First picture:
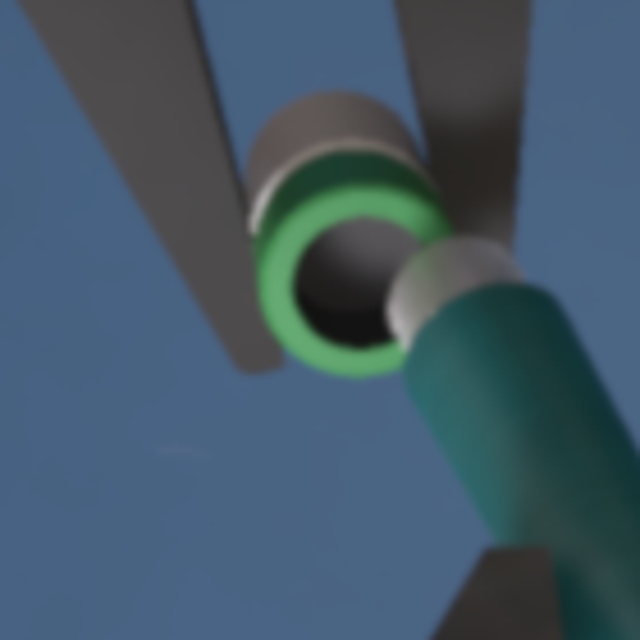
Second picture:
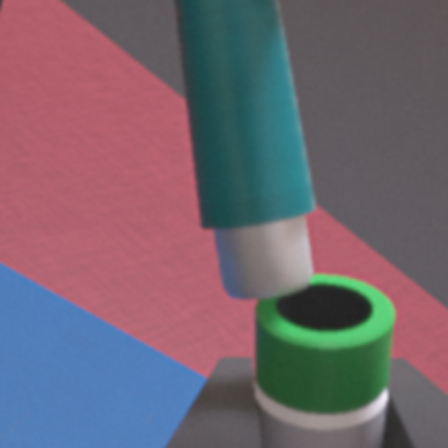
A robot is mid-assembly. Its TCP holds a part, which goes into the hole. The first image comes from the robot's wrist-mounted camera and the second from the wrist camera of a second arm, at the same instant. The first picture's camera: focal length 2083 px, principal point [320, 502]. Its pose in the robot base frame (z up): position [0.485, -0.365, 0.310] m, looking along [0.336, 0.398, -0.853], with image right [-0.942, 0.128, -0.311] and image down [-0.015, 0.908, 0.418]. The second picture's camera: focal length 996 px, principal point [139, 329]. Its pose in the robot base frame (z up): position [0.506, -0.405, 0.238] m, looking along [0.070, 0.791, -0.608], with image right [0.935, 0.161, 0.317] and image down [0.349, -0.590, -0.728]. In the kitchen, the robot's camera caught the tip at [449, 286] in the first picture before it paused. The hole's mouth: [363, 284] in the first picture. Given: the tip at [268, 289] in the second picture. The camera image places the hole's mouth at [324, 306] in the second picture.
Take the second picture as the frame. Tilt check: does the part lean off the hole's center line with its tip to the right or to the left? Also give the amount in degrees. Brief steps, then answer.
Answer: Tip at [268, 289]
20 mm back along its center line: [237, 84]
If it were straight, that would be at [272, 93]
The difference has a component of 38.0 px to the left
At about 10.92 px/mm, that's 38.0 / 10.92 = 3.5 mm
Its back end leans asin(3.5 / 20) = 10° that way, so its tip points to the right
Answer: 10° right
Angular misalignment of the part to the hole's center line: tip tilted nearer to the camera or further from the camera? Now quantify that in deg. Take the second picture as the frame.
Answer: 18° nearer
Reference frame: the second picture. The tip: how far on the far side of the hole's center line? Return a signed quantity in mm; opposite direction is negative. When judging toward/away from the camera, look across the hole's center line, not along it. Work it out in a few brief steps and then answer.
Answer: The second picture: tip at [268, 289], hole at [324, 306]
The first picture: tip at [449, 286], hole at [363, 284]
Let g be the gap along the axis, d the offset away from the second picture's camera, and s the offset to the right in the second picture
s ≈ -5.6 mm
In the second picture it looks 1.5 mm out along the axis: 0.86 g + 0.51 d + 0.02 s = 1.5
In the first picture it looks 1.6 mm out along the axis: 0.37 g + 0.92 d - 0.11 s = 1.6
Solving: g = 1.6 mm, d = 0.4 mm
Answer: 0.4
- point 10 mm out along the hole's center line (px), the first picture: [378, 342]
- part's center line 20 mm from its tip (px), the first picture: [560, 485]
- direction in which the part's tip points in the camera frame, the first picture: [-0.29, -0.66, 0.69]
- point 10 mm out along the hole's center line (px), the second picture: [329, 214]
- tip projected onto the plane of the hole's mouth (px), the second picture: [268, 302]
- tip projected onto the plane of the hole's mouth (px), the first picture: [446, 277]
